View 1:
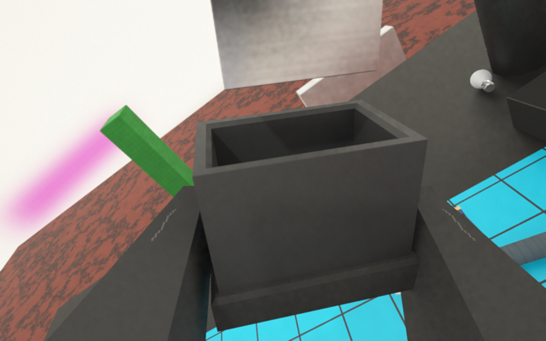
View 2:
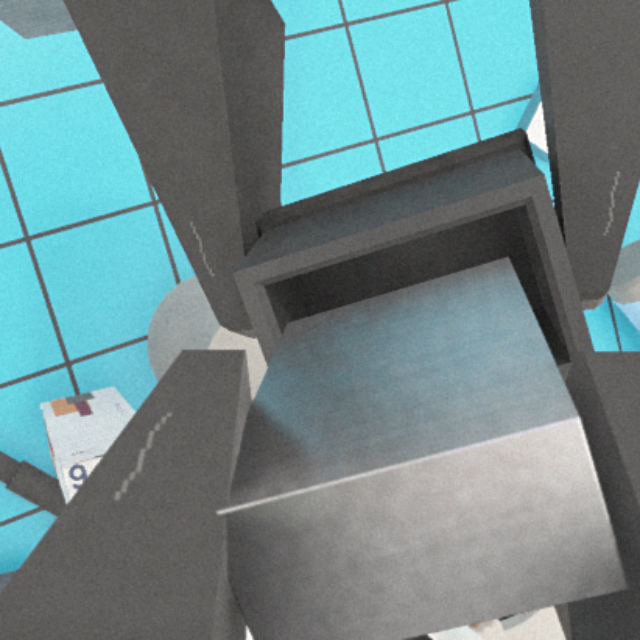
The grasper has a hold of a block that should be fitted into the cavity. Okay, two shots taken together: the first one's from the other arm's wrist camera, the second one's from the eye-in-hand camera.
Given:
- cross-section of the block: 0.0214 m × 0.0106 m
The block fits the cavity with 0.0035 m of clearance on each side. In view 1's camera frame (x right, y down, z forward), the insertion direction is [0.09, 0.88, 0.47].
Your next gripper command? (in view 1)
It's lined up and straight, so guide it straight in.
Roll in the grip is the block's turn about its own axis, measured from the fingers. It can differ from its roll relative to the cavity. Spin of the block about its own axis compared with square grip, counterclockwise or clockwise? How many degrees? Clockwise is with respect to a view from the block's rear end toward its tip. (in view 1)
19° counterclockwise
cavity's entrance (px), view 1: (295, 129)
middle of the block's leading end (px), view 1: (294, 73)
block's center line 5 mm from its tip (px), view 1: (292, 37)
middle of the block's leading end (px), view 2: (412, 342)
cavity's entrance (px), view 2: (416, 325)
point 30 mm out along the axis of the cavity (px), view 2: (417, 455)
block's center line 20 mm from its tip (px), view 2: (412, 434)
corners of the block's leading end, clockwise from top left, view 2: (287, 322), (508, 256), (539, 361), (323, 421)
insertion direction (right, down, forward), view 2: [0.11, -0.26, 0.96]
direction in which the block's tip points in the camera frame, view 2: [0.11, -0.26, 0.96]
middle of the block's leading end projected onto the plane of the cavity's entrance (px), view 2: (412, 312)
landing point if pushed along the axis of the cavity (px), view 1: (297, 132)
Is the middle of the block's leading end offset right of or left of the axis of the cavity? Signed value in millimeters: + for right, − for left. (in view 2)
0
